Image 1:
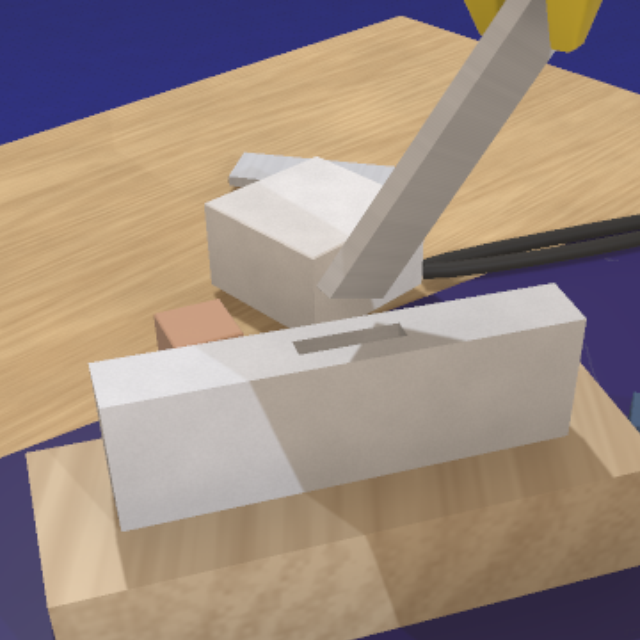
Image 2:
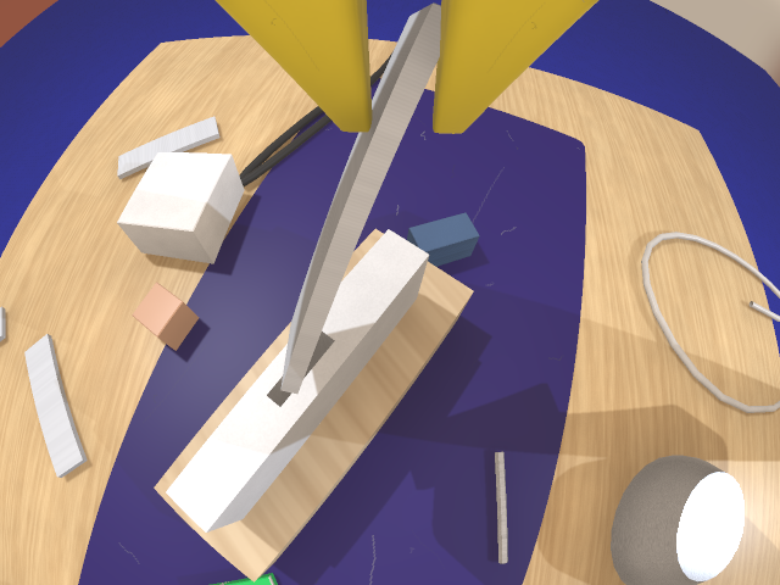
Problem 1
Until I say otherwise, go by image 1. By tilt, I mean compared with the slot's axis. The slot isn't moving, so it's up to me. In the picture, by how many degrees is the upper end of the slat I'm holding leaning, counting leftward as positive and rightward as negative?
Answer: -33°

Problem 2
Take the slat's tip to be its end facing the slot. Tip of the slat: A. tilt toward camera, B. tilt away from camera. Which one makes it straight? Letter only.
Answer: B

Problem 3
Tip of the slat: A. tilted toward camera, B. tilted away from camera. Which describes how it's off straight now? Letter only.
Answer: A
